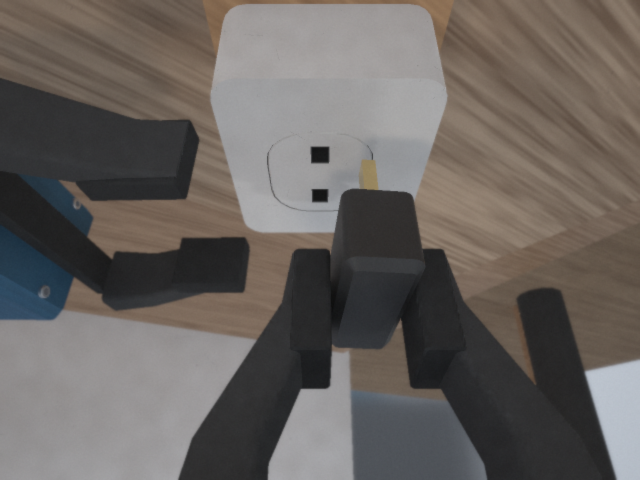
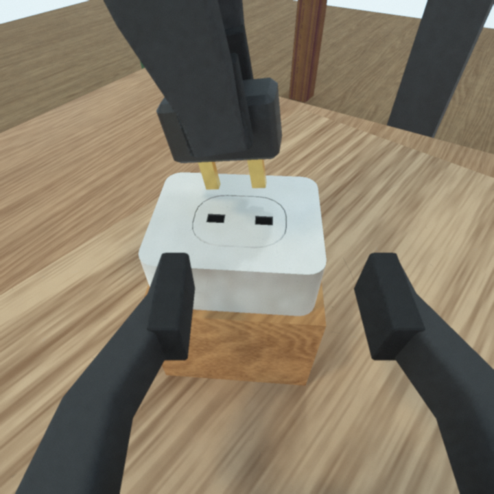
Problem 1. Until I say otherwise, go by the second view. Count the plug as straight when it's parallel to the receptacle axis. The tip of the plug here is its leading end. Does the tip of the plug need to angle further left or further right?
Further left
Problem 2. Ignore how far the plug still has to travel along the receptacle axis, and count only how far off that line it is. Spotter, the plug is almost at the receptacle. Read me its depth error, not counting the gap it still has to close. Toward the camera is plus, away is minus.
-13.3 mm
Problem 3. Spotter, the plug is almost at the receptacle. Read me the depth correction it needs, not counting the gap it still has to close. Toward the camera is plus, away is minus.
+13.3 mm
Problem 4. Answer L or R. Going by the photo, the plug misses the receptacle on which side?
L
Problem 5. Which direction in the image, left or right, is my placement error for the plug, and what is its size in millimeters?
Left, 1.3 mm
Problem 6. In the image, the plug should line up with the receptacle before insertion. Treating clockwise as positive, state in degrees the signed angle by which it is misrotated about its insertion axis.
+5°
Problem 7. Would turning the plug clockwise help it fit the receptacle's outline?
No.
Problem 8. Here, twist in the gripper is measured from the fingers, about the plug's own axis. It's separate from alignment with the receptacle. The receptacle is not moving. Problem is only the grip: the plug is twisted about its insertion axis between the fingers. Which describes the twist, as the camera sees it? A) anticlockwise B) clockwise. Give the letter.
B
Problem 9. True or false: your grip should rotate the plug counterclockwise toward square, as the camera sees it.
True
